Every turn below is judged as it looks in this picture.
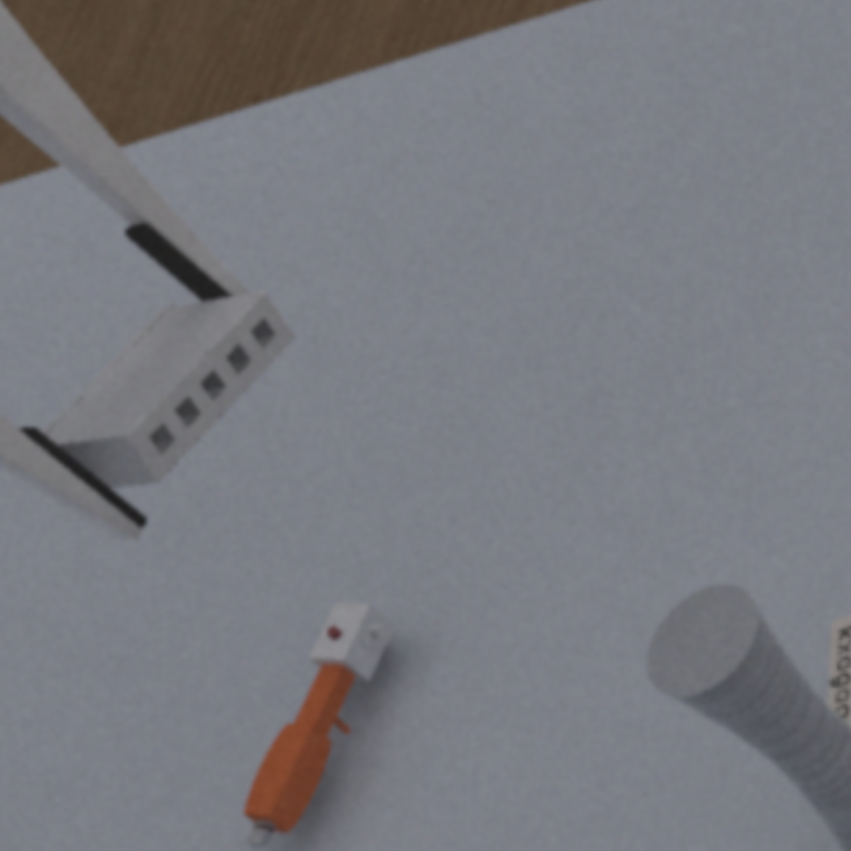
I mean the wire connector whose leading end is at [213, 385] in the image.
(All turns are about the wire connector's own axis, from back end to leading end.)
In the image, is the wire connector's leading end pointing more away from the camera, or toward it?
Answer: Toward
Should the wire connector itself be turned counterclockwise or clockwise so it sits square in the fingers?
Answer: Counterclockwise
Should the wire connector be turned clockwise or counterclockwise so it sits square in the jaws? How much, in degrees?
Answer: Counterclockwise, 16 degrees
